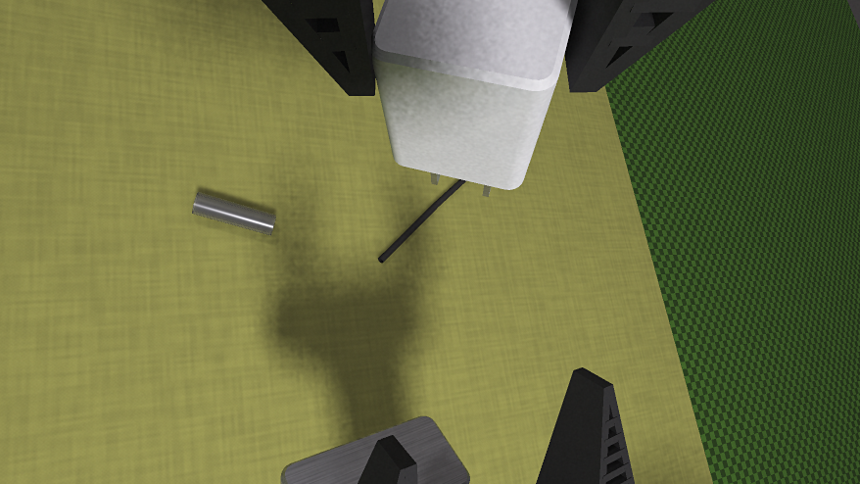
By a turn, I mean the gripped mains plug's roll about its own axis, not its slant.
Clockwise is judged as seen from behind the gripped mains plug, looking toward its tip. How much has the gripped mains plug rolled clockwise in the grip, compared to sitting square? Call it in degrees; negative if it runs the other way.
17
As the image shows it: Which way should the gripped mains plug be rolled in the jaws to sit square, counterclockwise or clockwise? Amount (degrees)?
counterclockwise, 17°
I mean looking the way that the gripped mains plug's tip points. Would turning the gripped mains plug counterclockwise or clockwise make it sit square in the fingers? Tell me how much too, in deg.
counterclockwise, 17°
